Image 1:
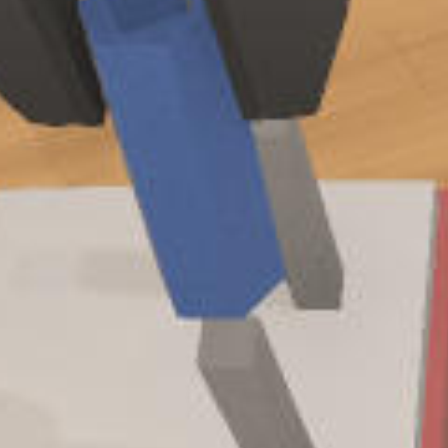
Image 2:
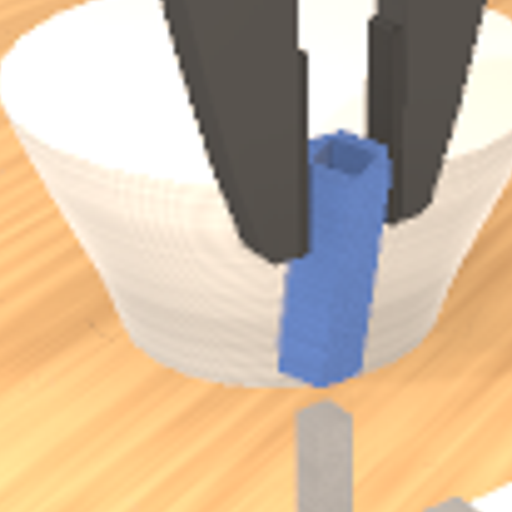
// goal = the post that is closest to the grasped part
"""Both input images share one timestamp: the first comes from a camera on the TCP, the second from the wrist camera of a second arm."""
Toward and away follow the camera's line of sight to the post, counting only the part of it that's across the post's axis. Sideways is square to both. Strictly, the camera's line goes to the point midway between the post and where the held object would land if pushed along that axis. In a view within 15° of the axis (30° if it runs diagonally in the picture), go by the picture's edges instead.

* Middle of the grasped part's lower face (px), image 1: [223, 277]
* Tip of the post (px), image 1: [227, 340]
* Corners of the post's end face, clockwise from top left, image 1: [203, 315], [259, 314], [252, 367], [195, 367]
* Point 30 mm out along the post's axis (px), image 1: [154, 178]
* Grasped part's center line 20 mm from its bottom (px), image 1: [182, 129]
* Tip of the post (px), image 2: [324, 414]
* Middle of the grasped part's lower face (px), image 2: [318, 358]
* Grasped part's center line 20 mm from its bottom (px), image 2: [333, 247]
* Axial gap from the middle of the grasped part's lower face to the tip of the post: 11 mm
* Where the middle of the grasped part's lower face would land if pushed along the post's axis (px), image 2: [318, 423]
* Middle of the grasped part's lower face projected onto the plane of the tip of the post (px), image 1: [246, 330]
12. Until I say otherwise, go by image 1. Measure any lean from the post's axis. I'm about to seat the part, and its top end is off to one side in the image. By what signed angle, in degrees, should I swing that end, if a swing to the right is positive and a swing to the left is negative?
-5°
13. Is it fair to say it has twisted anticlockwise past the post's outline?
Yes
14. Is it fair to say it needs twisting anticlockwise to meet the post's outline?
No
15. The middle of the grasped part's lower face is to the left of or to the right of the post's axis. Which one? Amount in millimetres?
2 mm right
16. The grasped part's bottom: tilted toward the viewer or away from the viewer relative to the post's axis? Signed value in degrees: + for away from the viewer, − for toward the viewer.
-10
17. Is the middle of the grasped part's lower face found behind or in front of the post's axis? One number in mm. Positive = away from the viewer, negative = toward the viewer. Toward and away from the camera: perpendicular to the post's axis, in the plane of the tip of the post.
0
